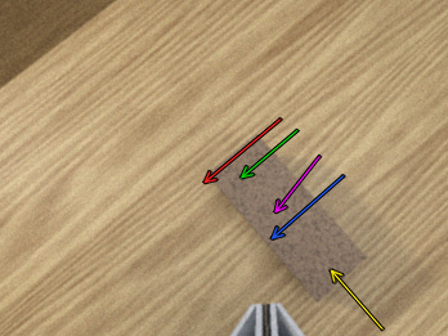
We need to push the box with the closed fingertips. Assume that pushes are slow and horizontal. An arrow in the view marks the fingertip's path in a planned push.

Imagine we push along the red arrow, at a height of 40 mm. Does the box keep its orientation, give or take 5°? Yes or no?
No
